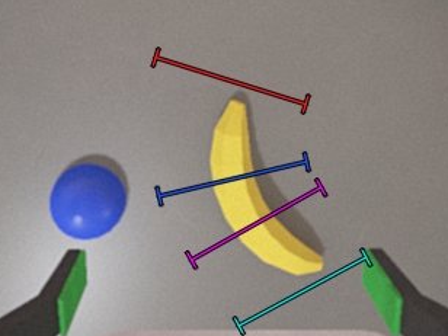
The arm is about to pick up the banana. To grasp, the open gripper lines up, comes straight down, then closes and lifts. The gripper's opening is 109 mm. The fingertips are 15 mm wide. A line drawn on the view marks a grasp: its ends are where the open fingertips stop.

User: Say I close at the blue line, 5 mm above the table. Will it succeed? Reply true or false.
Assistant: true
